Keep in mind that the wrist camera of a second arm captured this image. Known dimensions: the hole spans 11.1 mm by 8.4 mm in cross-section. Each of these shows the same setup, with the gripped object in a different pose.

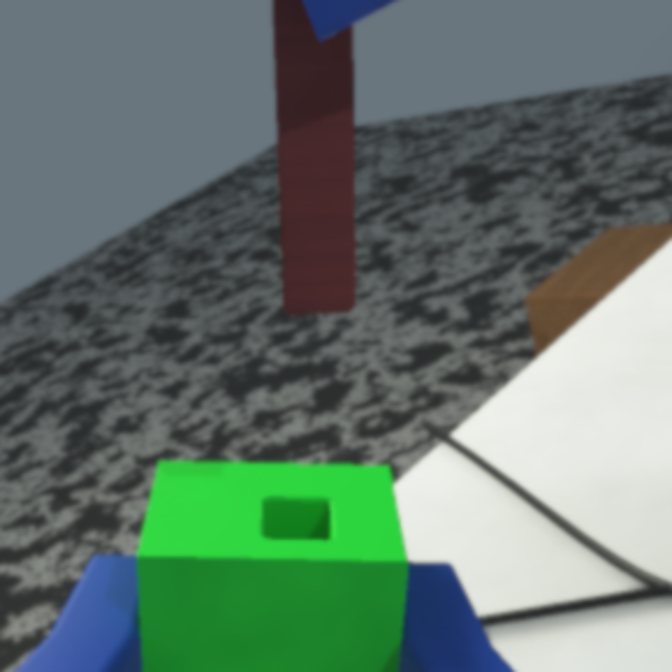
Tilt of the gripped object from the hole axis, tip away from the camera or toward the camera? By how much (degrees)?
5.7 deg toward
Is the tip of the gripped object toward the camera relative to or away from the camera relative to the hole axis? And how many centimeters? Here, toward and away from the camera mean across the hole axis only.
0.50 cm toward
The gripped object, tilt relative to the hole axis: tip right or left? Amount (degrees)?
3.6 deg right
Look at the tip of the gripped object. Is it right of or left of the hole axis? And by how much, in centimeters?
0.14 cm right

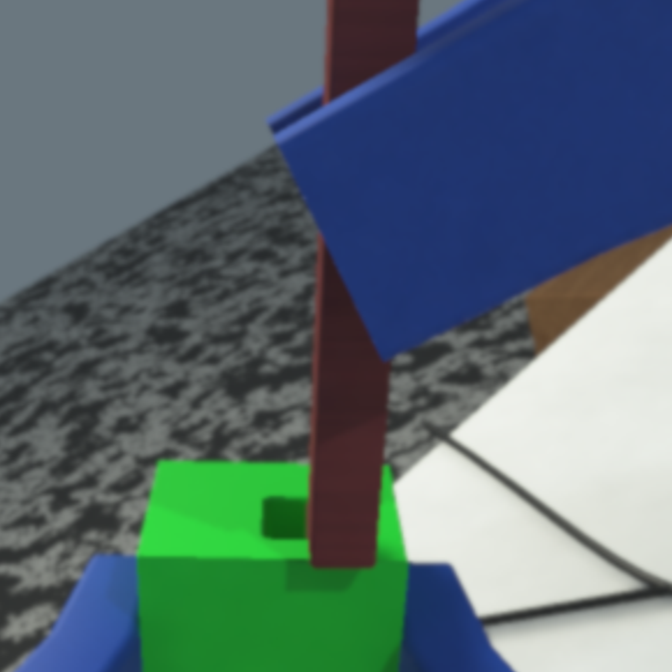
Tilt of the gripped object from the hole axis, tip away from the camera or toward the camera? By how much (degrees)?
0.0 deg
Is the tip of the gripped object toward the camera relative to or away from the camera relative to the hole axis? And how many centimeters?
0.97 cm toward
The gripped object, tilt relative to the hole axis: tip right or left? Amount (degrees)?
0.0 deg
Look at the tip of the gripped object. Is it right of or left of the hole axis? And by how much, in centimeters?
0.52 cm right
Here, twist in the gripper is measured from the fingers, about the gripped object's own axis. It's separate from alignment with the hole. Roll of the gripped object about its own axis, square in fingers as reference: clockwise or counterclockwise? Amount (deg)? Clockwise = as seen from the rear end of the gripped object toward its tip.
1.7 deg clockwise

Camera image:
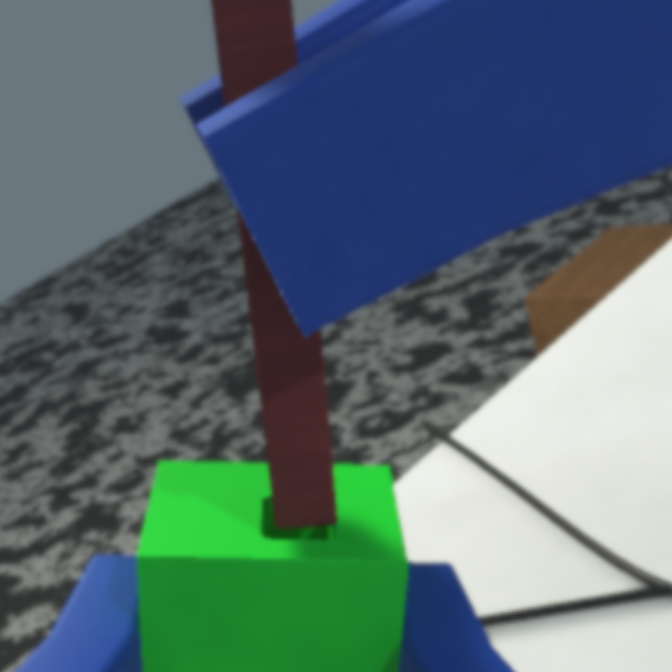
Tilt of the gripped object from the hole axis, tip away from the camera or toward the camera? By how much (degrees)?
0.2 deg toward
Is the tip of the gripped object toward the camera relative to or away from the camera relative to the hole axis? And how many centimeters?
0.16 cm toward
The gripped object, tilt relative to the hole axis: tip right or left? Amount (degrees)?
7.4 deg right
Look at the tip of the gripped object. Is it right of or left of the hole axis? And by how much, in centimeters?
0.10 cm right
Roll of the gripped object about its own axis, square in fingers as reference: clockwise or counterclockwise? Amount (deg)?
9.1 deg clockwise

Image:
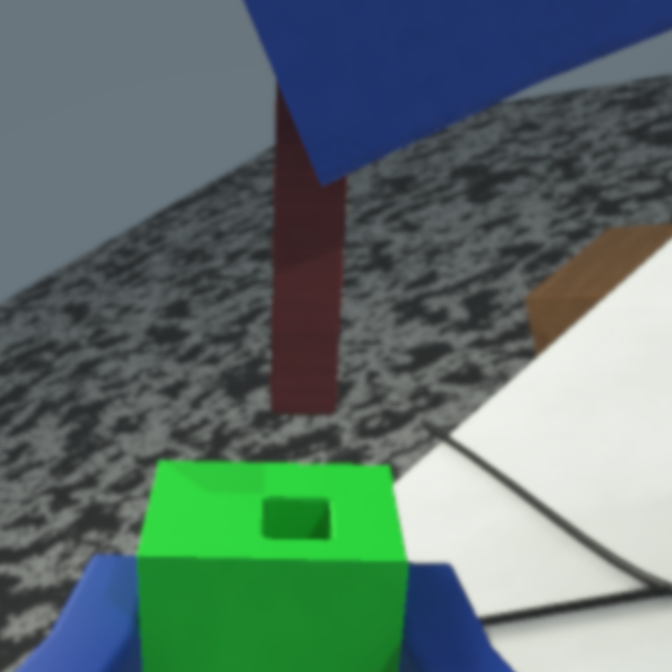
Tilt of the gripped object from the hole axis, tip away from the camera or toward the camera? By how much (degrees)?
0.0 deg
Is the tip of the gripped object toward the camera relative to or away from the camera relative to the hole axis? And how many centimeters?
0.00 cm
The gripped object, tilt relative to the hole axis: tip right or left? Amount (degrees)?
0.0 deg
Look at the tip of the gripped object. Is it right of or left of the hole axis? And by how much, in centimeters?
0.00 cm
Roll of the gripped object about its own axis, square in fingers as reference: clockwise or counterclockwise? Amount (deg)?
0.0 deg

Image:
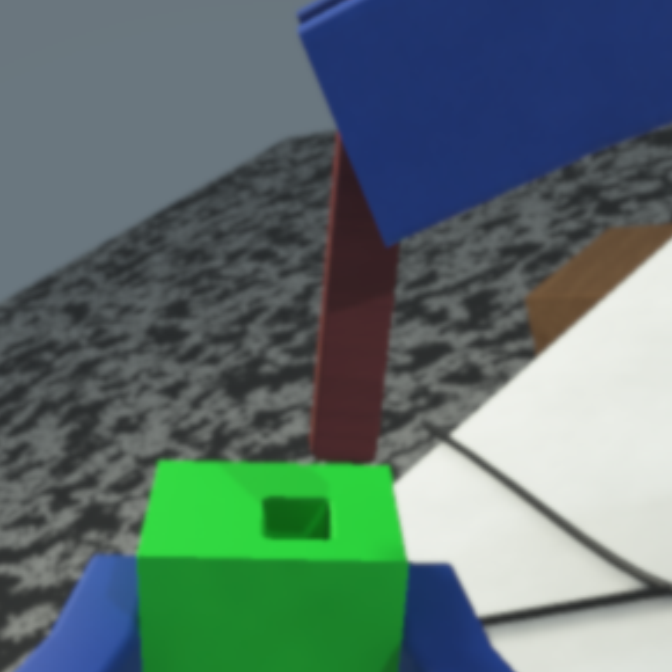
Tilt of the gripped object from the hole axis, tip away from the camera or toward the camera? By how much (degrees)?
10.3 deg toward
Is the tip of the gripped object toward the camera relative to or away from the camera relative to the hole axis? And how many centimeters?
0.08 cm toward
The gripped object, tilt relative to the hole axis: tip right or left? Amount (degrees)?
2.7 deg left
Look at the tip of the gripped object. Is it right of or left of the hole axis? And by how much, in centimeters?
0.49 cm right
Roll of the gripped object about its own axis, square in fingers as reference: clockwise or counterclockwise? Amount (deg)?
0.3 deg clockwise

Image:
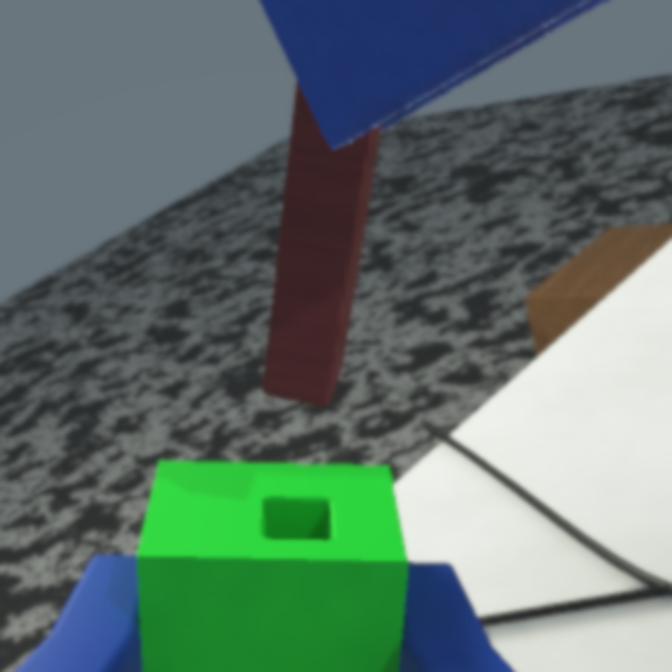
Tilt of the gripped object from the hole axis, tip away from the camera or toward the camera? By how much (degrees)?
8.5 deg away
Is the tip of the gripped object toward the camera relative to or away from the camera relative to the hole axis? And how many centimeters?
0.31 cm toward
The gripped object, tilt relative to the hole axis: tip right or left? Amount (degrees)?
5.3 deg left
